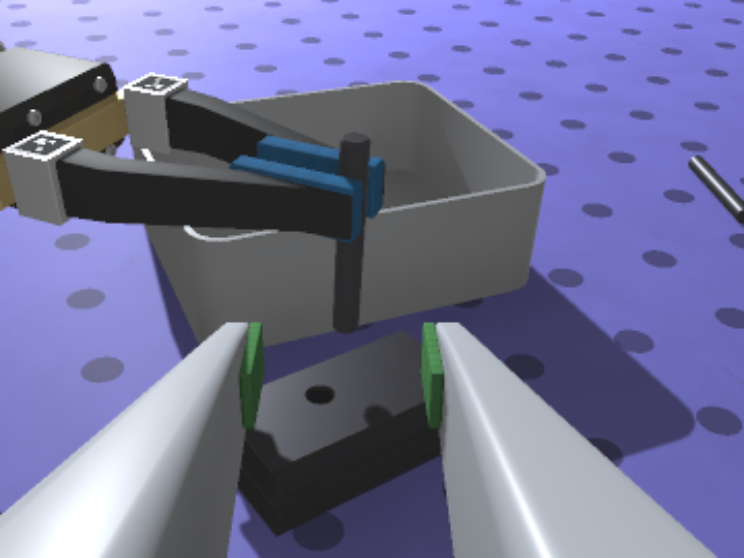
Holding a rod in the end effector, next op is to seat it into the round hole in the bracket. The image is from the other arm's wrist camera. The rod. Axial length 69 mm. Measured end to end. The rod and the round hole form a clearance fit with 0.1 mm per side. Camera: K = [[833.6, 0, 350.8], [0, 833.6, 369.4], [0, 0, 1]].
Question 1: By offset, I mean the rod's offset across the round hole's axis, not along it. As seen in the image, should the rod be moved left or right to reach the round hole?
Left
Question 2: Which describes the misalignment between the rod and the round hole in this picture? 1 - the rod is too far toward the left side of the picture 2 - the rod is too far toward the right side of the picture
2
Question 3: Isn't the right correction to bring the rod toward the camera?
Yes
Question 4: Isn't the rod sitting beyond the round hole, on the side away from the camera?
Yes
